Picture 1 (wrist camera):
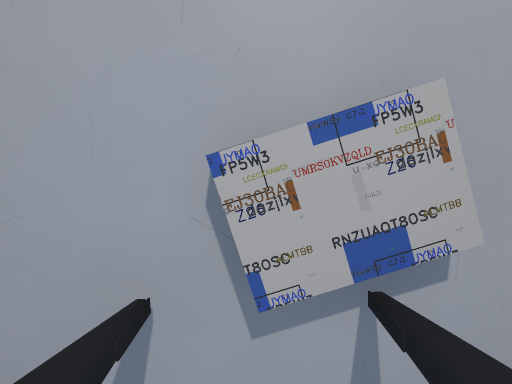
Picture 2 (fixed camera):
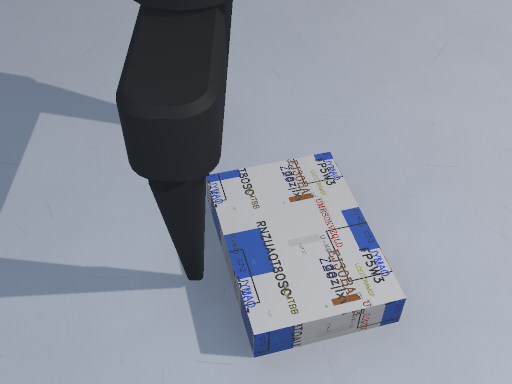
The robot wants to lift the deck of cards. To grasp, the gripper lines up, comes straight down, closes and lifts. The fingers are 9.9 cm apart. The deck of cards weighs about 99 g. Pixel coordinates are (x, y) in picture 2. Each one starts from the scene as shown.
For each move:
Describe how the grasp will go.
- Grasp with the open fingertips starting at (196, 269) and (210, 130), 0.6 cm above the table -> It slips out as the fingers close.
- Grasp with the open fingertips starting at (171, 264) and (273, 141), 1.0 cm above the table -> It slips out as the fingers close.
